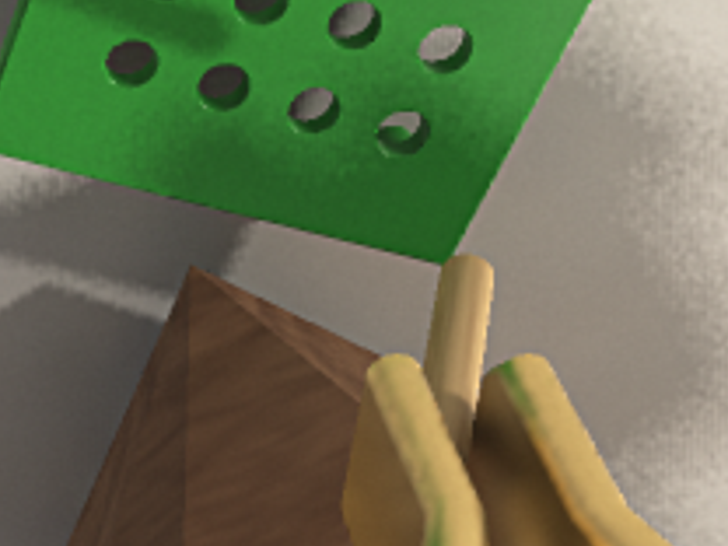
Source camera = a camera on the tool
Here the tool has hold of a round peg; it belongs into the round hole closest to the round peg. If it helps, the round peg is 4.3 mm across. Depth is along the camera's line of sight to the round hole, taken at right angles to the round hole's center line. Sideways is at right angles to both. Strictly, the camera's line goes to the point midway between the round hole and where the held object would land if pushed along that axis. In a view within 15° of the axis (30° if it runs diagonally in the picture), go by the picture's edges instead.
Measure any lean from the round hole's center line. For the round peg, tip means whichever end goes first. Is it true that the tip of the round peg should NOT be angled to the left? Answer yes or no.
no

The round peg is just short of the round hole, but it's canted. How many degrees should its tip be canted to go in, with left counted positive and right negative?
+18°

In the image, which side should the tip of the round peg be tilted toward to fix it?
Left

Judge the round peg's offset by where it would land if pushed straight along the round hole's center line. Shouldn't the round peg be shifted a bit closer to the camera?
Yes

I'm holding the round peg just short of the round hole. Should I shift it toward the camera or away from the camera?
I should shift it toward the camera.

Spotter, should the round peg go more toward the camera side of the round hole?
Yes
